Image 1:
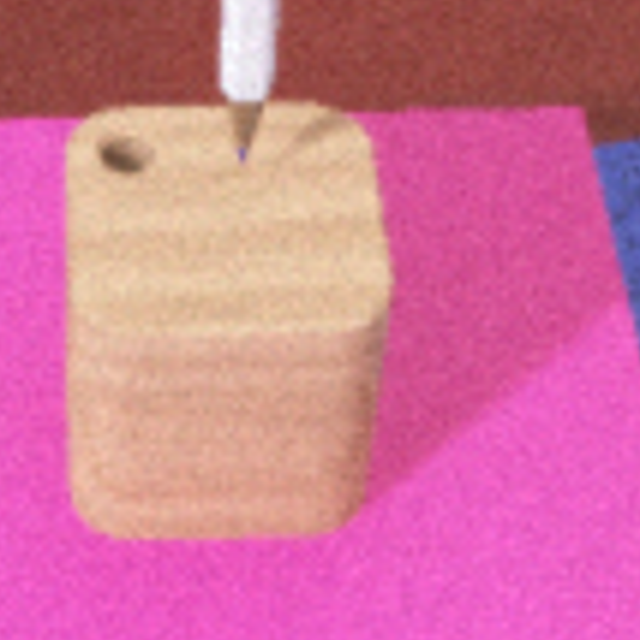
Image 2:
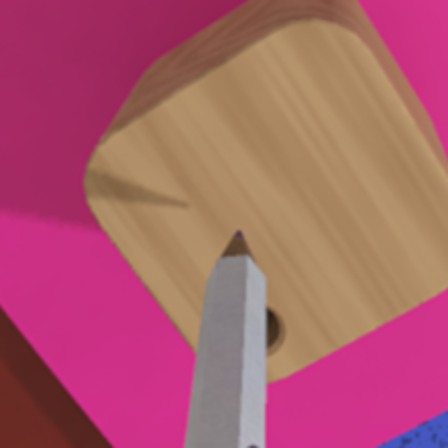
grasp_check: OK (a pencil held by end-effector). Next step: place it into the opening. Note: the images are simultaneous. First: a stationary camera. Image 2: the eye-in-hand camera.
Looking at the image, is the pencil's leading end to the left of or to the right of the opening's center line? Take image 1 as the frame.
Right

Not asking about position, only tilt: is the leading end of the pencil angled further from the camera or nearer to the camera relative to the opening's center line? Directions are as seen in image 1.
Further

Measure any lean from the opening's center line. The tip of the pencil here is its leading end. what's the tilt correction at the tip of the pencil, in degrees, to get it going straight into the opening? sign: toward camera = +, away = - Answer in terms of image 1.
+2°

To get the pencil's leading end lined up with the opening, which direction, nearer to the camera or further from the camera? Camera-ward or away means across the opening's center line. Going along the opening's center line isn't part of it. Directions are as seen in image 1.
Further
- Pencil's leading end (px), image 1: x=242, y=162
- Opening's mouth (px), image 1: x=128, y=150
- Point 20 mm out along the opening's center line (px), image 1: x=130, y=69
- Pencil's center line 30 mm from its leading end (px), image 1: x=249, y=40
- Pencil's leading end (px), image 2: x=238, y=232
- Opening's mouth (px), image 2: x=253, y=331
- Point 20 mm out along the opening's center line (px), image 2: x=246, y=387
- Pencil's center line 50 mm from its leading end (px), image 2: x=228, y=383
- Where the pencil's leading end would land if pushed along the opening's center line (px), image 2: x=241, y=217
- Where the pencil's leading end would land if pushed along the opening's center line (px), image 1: x=240, y=188
